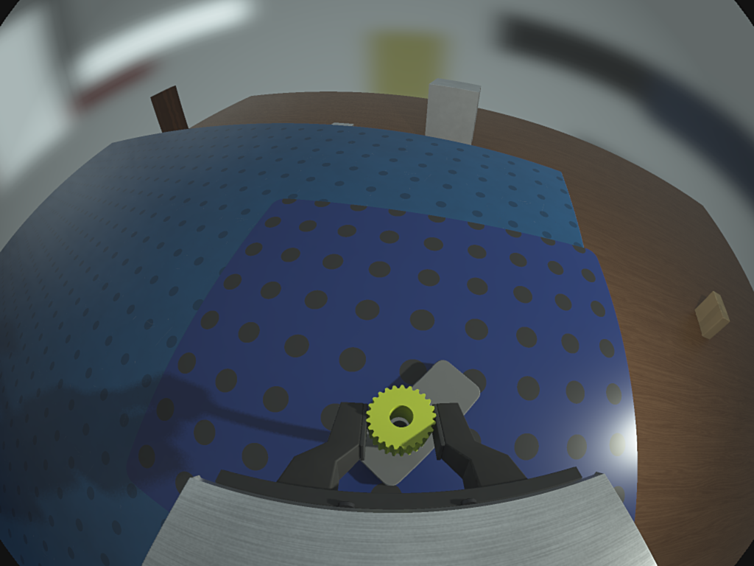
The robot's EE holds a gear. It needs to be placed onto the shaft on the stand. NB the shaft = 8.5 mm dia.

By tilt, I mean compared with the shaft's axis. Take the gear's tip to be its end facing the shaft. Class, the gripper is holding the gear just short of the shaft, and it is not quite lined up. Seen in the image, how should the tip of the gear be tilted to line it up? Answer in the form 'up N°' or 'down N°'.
up 6°
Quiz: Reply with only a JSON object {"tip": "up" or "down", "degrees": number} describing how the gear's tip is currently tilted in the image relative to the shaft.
{"tip": "down", "degrees": 6}
